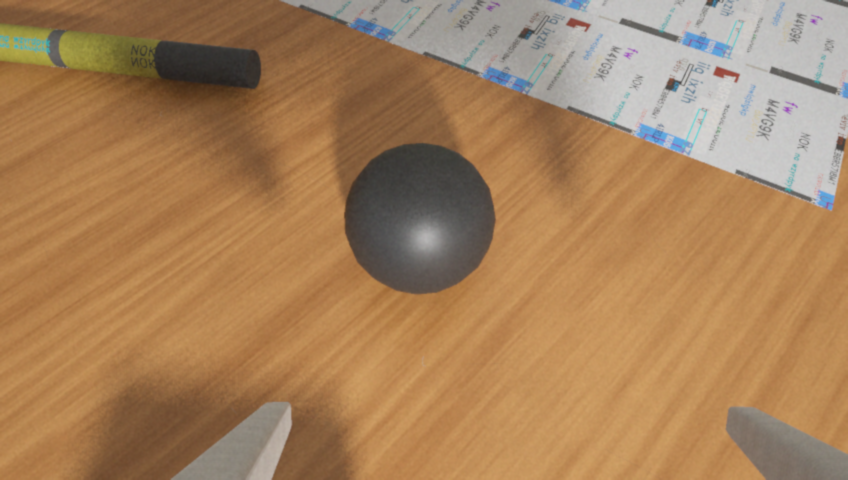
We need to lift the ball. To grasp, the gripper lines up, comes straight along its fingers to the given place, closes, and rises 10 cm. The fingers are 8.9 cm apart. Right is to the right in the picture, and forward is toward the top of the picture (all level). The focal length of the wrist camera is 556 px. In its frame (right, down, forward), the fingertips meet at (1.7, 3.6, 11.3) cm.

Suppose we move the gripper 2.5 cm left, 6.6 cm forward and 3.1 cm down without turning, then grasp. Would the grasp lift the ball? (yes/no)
yes

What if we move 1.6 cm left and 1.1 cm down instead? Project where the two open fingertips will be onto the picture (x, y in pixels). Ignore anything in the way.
(227, 429) and (630, 433)

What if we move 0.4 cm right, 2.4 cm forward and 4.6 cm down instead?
(344, 379) and (643, 382)

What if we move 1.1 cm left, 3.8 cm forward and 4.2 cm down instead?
(297, 328) and (589, 331)

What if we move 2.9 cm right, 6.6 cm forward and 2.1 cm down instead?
(431, 213) and (727, 217)

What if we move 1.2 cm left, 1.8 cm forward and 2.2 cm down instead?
(268, 368) and (617, 371)

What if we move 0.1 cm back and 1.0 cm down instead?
(299, 434) and (707, 438)
